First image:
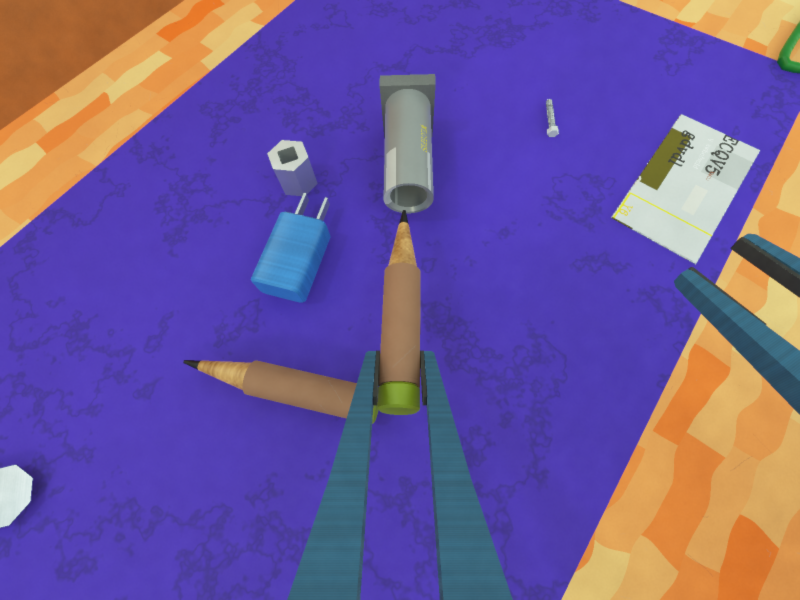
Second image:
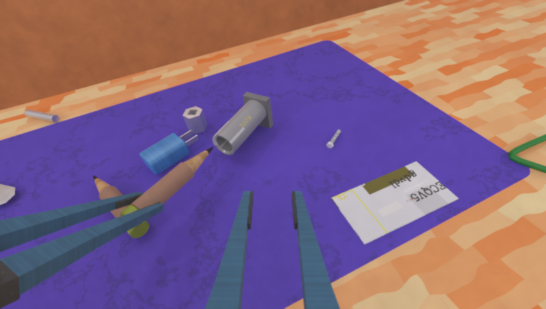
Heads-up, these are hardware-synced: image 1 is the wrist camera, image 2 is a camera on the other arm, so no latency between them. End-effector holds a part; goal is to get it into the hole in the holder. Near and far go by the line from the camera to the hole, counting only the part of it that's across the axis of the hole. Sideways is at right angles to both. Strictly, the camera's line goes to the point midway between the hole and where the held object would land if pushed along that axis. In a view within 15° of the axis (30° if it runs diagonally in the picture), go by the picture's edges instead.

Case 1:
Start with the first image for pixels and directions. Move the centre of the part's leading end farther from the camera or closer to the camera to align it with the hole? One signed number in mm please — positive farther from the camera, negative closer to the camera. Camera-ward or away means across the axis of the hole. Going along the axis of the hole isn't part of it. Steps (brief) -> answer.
The first image: leading end at (404, 210), hole at (408, 199)
The second image: leading end at (212, 147), hole at (223, 145)
Let g be the gap along the axis, d the offset away from the first image's camera, and s the offset to the right in the first image
s ≈ -2.3 mm
In the first image it looks 5.6 mm out along the axis: 0.81 g + 0.58 d = 5.6
In the second image it looks -5.9 mm across the axis (right is positive): 0.64 d + 0.77 s = -5.9
Solving: g = 11.5 mm, d = -6.5 mm
So: +6.5
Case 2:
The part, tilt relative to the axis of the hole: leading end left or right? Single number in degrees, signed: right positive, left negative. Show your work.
Leading end at (404, 210)
50 mm back along its center line: (401, 300)
If it were straight, that would be at (404, 304)
The difference has a component of 2.7 px left
At about 2.24 px/mm, that's 2.7 / 2.24 = 1.2 mm
Its tail end leans asin(1.2 / 50) = 1° that way, so its leading end points right
So: +1
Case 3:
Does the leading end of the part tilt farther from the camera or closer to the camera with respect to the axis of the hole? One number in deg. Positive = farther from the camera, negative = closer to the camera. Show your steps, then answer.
If it were straight, the part would be seen about 56° from end-on
It's seen about 51° from end-on
Its tail end leans 56 - 51 = 5° closer to the camera, so its leading end points farther from the camera
So: +5
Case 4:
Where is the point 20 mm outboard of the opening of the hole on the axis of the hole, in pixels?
(408, 232)
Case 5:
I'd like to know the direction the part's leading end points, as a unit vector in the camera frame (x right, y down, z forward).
[0.03, -0.89, 0.45]
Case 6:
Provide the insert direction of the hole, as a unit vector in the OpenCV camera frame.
[0.00, -0.93, 0.37]
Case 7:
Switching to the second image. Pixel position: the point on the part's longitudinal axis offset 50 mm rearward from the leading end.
(174, 180)
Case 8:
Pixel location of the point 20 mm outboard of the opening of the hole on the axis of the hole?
(210, 158)
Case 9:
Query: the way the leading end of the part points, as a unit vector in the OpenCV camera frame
[0.52, -0.58, 0.63]
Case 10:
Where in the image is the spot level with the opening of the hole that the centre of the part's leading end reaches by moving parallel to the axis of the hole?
(219, 139)
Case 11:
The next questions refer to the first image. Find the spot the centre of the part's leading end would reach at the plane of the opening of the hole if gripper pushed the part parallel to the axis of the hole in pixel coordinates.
(404, 191)
